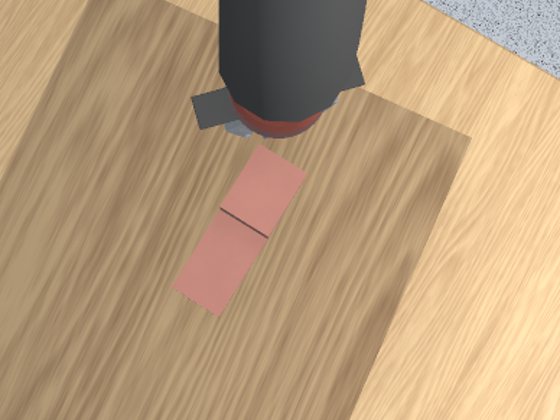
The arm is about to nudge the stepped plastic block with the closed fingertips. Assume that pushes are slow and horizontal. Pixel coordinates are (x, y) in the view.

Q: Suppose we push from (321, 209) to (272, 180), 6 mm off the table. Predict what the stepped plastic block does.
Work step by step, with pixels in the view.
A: In the view, it goes mostly left.
The center of mass is at (246, 219).
The push's line passes above the center of mass.
Pushing left, above the center of mass, turns it counterclockwise.
Answer: It slides, and turns counterclockwise by about 30° (seen from above).
